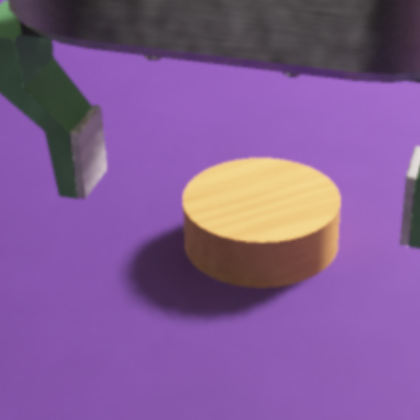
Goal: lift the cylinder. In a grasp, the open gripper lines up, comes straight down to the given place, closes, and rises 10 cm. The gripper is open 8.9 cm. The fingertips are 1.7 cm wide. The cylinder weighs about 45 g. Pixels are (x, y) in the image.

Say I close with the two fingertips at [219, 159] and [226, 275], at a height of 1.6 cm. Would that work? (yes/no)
yes
